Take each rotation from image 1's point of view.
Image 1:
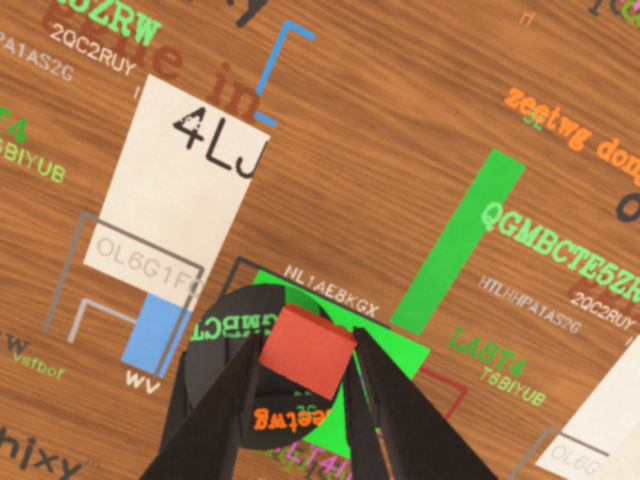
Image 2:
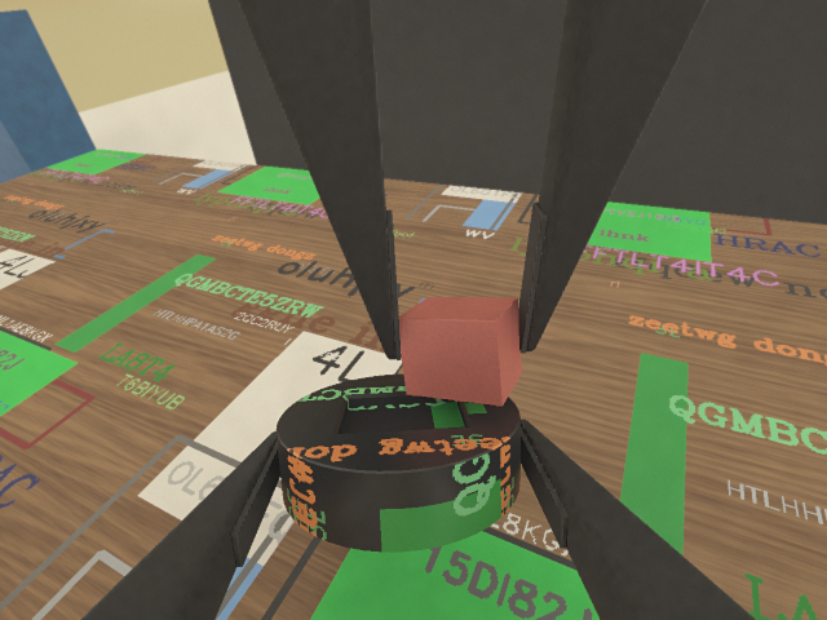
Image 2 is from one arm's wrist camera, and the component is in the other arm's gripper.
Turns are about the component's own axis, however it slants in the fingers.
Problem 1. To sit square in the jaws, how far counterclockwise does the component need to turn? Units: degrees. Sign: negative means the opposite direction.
+29
